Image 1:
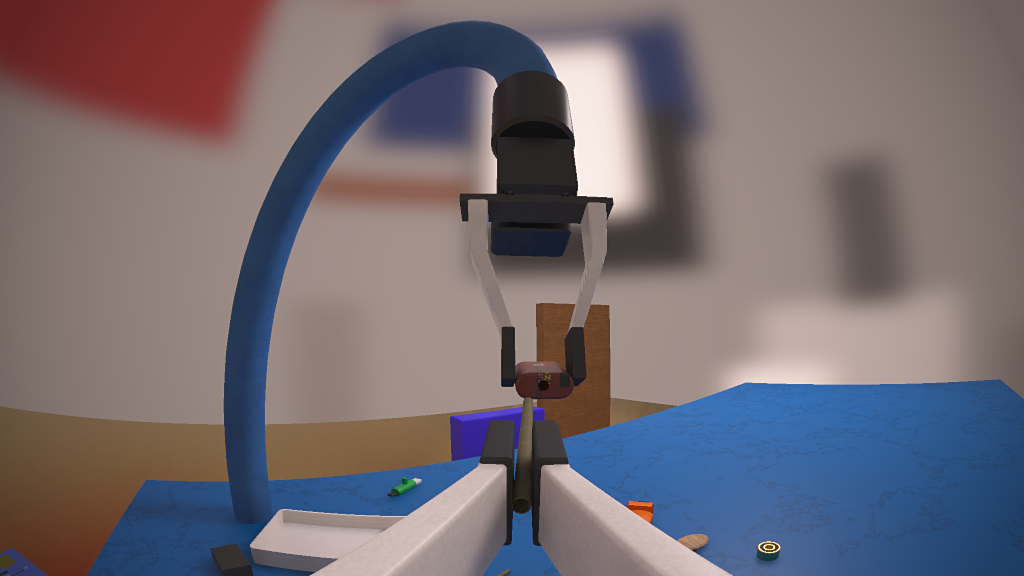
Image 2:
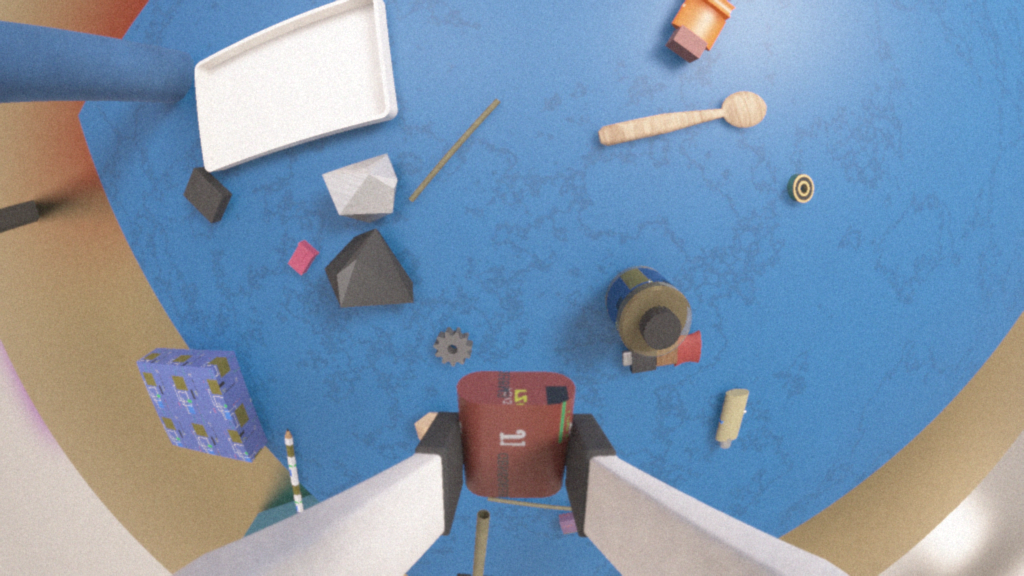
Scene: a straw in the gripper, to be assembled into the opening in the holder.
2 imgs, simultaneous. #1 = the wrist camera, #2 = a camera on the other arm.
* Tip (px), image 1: x=528, y=402
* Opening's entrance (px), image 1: x=543, y=385
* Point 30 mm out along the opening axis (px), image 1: x=551, y=400
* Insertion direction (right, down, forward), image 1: [-0.03, 0.02, 1.00]
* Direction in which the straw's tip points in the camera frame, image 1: [0.05, 0.03, 1.00]
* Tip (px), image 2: x=483, y=514
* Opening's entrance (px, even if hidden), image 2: x=511, y=483
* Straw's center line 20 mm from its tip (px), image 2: x=480, y=543
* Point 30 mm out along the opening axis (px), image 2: x=510, y=535
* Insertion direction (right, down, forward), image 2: [0.01, -0.92, -0.39]
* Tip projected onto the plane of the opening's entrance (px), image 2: x=481, y=476
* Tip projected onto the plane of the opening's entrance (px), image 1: x=525, y=391

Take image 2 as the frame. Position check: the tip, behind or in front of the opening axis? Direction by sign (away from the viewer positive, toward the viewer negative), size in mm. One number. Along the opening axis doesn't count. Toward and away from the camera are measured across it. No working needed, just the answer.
3.3

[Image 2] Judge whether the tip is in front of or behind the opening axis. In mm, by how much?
Behind, 3.3 mm

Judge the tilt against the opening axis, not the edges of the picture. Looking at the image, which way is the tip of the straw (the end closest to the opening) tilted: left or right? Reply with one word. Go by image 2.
right

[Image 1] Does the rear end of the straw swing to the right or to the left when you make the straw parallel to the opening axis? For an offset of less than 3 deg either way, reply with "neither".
Right

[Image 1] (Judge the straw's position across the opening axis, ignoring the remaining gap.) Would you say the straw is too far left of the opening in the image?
Yes

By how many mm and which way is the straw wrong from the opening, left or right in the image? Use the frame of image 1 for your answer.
9.1 mm left
